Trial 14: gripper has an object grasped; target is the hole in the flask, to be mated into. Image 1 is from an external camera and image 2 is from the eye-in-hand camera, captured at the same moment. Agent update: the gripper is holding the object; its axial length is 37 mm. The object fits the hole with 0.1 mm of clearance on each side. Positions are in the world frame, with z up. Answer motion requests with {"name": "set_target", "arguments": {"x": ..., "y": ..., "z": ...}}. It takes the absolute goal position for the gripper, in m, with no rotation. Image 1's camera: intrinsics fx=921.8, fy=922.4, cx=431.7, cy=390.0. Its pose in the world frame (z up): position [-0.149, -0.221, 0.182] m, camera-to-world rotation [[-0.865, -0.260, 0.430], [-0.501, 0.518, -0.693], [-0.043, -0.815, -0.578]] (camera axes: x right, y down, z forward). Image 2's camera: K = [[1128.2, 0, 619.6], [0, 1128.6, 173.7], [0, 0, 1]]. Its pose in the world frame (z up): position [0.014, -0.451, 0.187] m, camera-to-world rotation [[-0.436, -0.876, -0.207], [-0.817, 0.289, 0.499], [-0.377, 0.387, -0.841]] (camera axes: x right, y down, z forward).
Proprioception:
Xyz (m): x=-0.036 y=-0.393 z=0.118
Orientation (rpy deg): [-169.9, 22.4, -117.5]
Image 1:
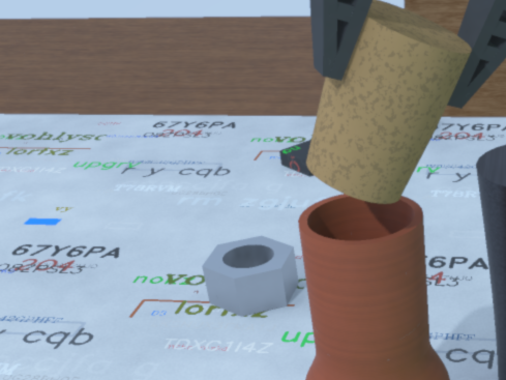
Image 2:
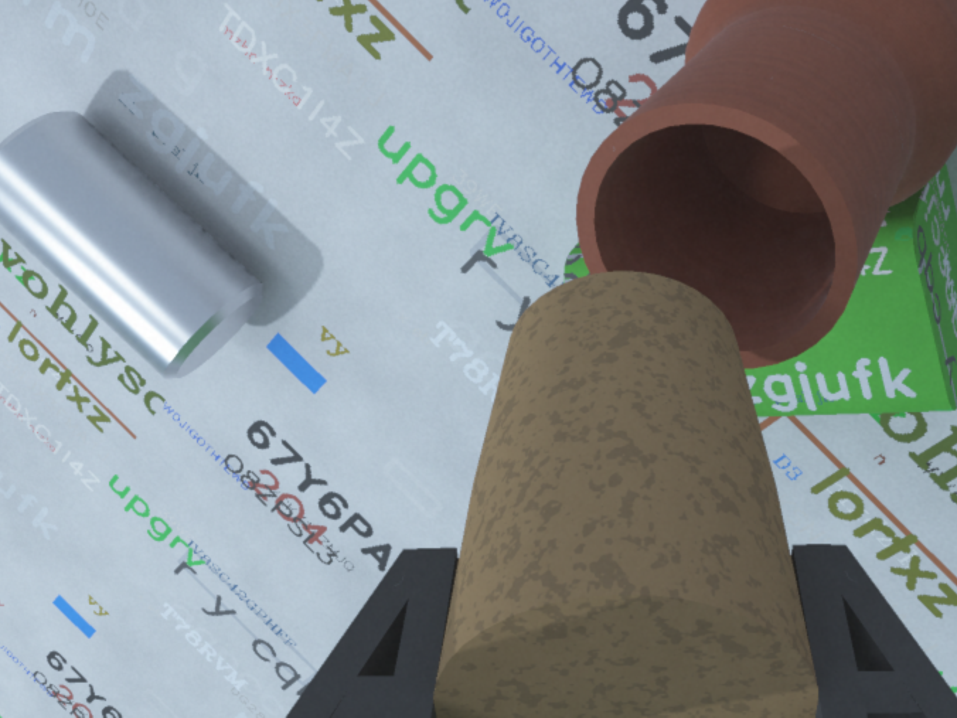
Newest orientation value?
[-169.9, 22.4, -117.5]

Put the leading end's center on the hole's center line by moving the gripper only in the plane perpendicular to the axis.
{"name": "set_target", "arguments": {"x": -0.031, "y": -0.401, "z": 0.118}}

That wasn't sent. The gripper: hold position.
{"name": "set_target", "arguments": {"x": -0.036, "y": -0.393, "z": 0.118}}
